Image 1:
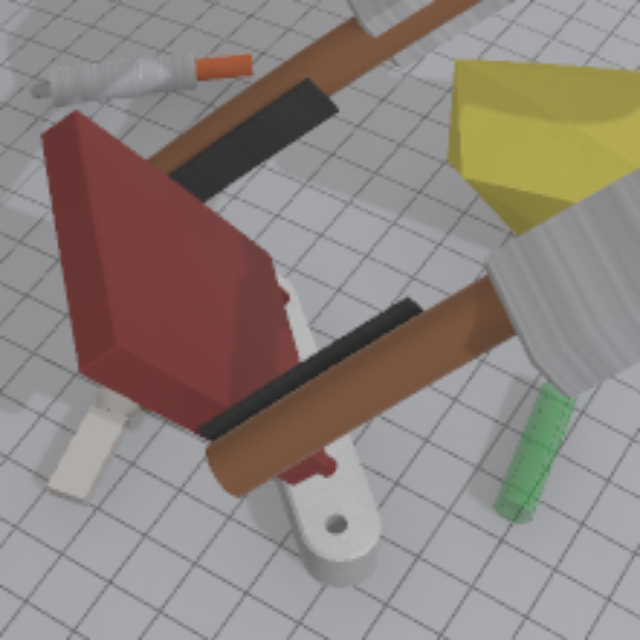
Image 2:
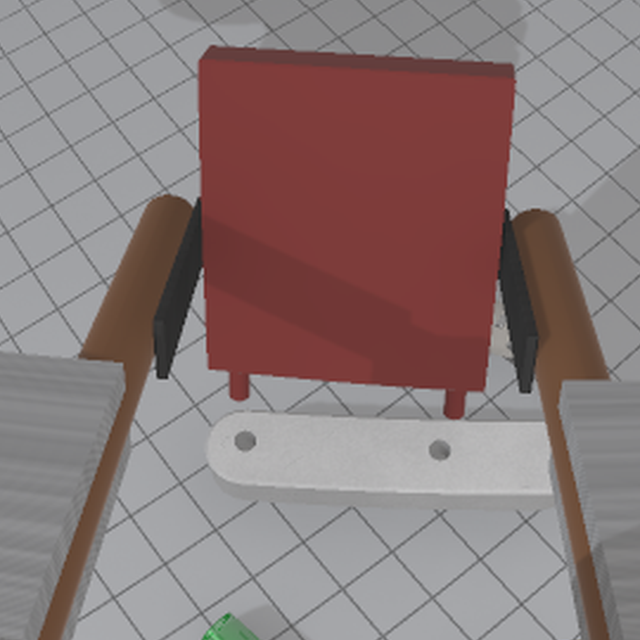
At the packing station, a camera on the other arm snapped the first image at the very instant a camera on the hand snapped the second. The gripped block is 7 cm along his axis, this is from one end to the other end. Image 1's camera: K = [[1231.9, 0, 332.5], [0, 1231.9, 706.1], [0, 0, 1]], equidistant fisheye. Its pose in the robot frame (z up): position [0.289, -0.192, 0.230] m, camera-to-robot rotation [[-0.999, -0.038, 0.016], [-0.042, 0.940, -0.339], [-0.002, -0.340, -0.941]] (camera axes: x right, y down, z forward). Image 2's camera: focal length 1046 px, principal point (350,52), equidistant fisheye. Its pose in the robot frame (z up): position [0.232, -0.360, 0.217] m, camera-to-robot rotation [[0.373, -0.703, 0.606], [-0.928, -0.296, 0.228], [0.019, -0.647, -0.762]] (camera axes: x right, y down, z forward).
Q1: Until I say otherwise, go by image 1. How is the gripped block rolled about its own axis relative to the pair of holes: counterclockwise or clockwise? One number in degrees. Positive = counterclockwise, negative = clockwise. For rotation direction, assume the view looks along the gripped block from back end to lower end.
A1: -4
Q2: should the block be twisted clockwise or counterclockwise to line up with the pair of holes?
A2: counterclockwise
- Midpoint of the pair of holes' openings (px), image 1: (308,444)
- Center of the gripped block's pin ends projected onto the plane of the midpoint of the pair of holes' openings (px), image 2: (344,447)
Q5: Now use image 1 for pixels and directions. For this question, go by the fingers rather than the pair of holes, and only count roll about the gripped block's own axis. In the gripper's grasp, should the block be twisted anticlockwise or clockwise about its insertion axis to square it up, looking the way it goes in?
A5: Anticlockwise
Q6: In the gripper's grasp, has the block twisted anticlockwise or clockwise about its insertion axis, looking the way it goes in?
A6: Clockwise
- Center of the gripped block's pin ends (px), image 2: (345,407)
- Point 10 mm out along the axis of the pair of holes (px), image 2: (343,431)
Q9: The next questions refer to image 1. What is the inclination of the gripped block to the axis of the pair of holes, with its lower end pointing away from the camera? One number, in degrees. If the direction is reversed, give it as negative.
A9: +9
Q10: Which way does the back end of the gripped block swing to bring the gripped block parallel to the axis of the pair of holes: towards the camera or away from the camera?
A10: Away
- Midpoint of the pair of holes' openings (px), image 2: (342,446)
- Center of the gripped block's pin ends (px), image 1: (305,380)
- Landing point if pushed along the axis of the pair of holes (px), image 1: (307,443)
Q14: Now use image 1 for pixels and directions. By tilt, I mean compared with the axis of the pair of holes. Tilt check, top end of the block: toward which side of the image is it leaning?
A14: Left
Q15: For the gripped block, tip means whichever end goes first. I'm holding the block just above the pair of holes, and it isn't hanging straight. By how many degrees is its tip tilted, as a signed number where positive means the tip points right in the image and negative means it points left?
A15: 30°
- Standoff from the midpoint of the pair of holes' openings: 24.0 mm
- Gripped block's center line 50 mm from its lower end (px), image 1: (152,280)
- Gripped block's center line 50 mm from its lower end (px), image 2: (353,173)
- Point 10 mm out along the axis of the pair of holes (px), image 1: (307,419)
